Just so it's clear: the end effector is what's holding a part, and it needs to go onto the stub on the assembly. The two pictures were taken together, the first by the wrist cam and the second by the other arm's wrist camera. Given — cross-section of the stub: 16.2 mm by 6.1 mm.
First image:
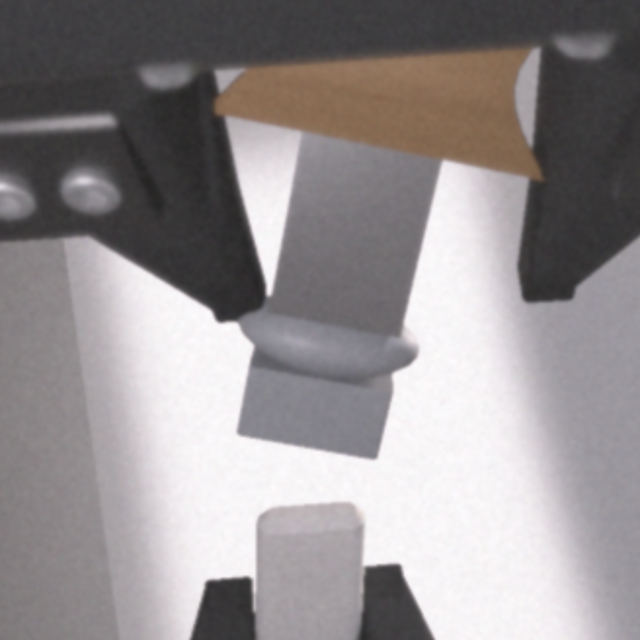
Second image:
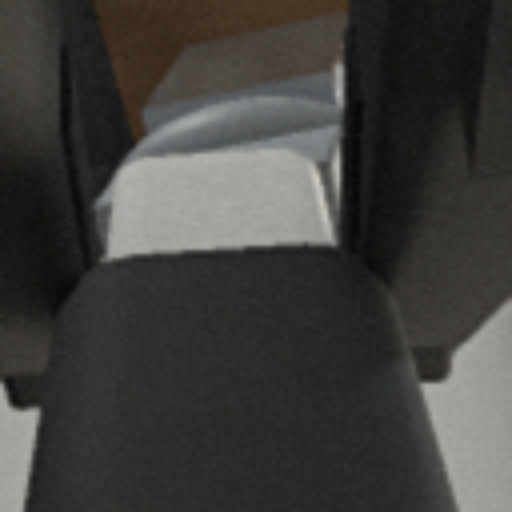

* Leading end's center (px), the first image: [308, 431]
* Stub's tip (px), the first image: [311, 509]
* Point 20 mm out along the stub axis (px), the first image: [315, 387]
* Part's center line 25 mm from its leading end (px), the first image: [341, 277]
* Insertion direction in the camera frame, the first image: [-0.05, 0.94, 0.33]
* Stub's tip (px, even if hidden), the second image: [216, 184]
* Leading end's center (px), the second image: [224, 246]
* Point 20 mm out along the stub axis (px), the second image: [211, 117]
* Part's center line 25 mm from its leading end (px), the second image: [260, 162]
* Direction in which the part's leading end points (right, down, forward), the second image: [-0.15, 0.31, -0.94]
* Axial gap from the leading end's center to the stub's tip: 8 mm
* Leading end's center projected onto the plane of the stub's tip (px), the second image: [226, 280]
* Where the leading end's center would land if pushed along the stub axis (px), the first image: [307, 477]
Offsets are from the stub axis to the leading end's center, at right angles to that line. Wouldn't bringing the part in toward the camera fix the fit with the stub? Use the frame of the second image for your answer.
Yes
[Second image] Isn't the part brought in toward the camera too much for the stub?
No
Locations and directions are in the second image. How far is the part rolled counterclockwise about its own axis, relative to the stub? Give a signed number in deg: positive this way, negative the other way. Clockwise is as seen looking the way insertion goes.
-10
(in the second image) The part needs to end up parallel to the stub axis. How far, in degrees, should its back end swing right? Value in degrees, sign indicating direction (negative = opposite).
-10
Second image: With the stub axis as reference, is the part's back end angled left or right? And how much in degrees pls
10 deg right
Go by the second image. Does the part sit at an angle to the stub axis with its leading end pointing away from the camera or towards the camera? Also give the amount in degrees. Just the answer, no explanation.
1 deg towards
